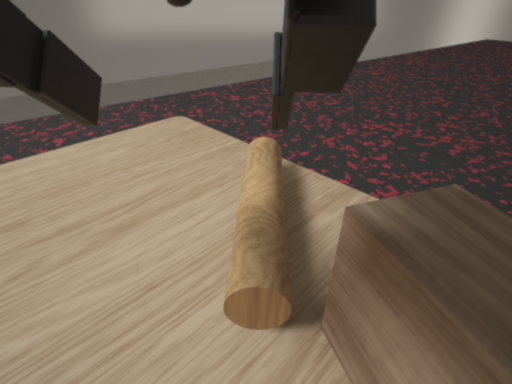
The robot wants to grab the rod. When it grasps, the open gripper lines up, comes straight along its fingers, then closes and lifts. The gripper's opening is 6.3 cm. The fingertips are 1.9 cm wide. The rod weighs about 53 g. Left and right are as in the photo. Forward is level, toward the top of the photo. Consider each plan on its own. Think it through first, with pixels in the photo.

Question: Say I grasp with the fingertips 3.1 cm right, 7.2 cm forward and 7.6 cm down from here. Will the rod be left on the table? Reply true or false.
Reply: Open fingertips: (218, 179) and (308, 181)
Their height above the table: 1.3 cm
Way in: clear.
The fingers overlap it by 3.4 cm from their tips.
Width at the pads: 2.7 cm
Once gripped, the pads press on it head-on.
Weight: about 53 g
Center of mass: (261, 205)
The pads can hold that.
Answer: false

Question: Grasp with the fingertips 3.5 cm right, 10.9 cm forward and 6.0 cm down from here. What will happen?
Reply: Open fingertips: (227, 137) and (309, 138)
Their height above the table: 2.9 cm
Way in: clear.
The fingers overlap it by 0.8 cm from their tips.
They meet a corner or a slope.
That's too steep for friction to hold.
Answer: It slips out of the fingers as they lift.

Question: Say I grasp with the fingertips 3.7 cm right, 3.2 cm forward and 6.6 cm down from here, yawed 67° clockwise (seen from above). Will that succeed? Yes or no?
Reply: Open fingertips: (256, 175) and (300, 236)
Their height above the table: 2.3 cm
Way in: a finger hits the rod at (262, 238).
Answer: No
